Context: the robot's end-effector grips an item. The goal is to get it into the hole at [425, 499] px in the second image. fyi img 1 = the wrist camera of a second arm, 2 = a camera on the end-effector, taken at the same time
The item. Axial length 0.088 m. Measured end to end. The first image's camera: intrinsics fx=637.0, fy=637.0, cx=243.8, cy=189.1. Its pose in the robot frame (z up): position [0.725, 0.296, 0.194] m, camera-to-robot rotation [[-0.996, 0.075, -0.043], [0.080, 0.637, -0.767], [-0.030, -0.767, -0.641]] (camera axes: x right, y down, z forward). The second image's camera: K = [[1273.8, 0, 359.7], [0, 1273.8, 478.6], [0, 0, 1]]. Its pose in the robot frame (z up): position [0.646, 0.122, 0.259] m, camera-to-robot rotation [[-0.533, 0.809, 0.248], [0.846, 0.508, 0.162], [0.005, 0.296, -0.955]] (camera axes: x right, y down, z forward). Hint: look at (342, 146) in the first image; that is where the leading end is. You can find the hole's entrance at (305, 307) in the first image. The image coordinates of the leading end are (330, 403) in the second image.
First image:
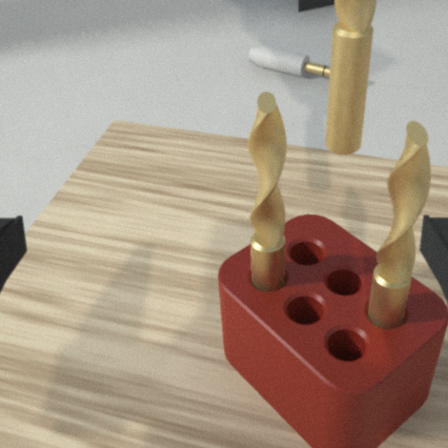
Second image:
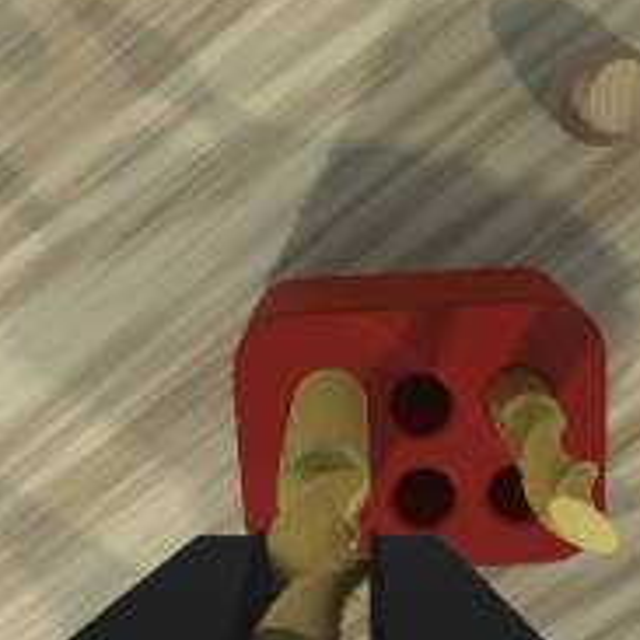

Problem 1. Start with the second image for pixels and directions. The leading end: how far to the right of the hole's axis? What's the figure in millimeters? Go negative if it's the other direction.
-16.2
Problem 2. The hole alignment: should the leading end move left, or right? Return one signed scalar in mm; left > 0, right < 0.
-16.2
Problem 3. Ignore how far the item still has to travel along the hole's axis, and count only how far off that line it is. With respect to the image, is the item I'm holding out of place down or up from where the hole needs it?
up
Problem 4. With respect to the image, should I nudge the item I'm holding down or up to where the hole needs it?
down
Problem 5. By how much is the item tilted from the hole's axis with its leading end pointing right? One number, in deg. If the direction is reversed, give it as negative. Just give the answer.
0
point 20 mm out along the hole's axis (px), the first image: (307, 262)
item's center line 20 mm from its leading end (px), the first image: (347, 89)
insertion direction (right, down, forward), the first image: [0.03, 0.77, 0.64]
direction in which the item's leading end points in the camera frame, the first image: [0.03, 0.77, 0.64]
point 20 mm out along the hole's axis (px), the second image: (431, 536)
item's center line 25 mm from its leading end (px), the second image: (326, 450)
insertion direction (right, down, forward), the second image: [0.00, -0.30, 0.96]
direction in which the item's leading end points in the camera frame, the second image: [0.00, -0.30, 0.96]
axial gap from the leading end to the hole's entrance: 39.3 mm
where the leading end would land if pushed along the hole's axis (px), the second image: (334, 349)
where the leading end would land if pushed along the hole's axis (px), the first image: (334, 239)
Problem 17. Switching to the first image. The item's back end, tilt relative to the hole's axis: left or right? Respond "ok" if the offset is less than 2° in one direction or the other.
ok
